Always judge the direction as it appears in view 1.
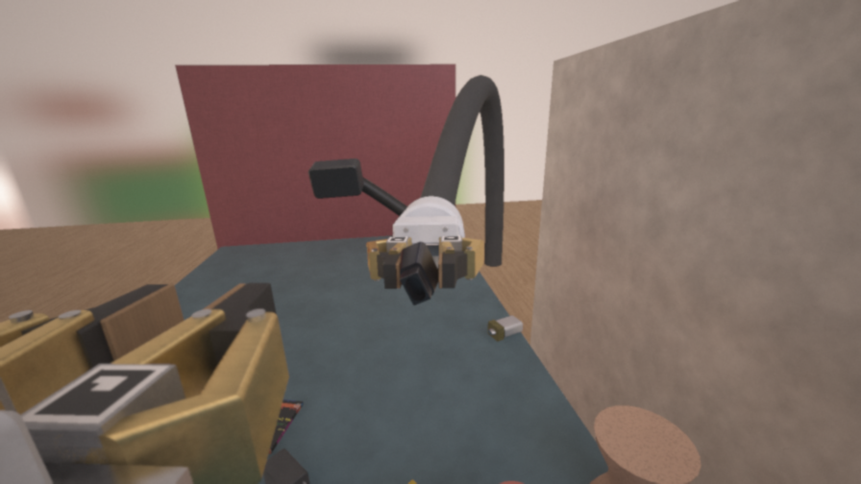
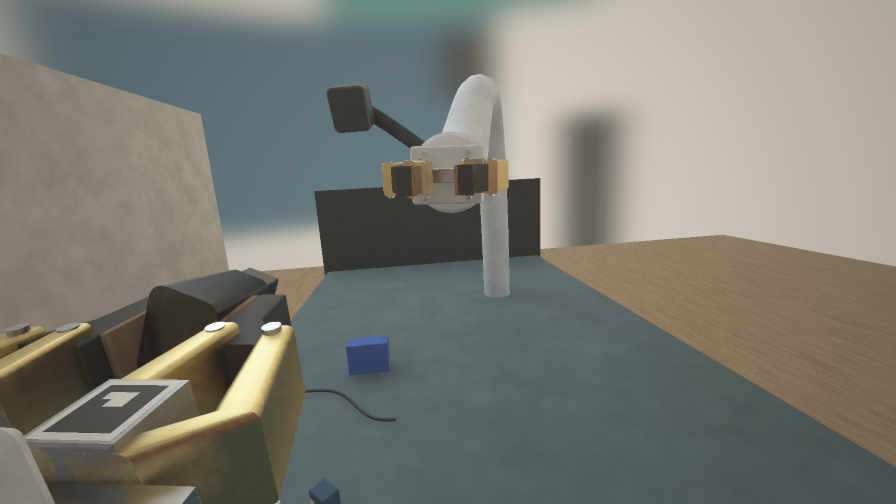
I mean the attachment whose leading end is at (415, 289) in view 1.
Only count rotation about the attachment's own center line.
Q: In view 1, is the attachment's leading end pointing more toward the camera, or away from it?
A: toward

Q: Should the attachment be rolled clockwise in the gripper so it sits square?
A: yes
